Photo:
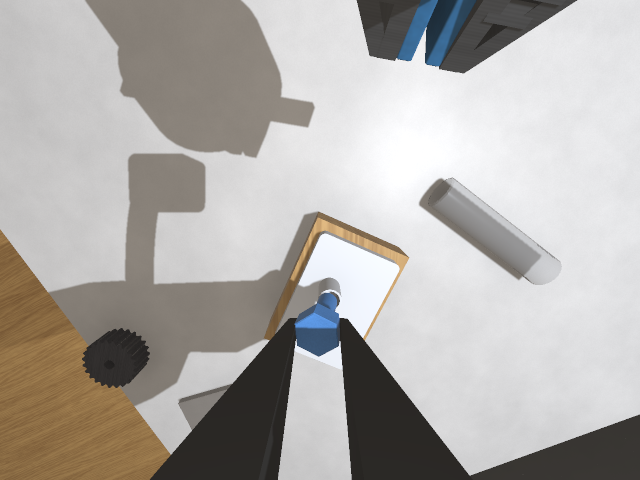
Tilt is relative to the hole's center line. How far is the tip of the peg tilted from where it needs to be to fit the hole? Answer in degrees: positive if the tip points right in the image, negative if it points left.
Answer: +9.6°
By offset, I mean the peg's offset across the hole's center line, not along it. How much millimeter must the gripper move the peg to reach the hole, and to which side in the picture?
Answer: 1 mm to the right
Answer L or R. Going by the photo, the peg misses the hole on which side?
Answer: L
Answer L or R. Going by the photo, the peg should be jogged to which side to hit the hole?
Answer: R
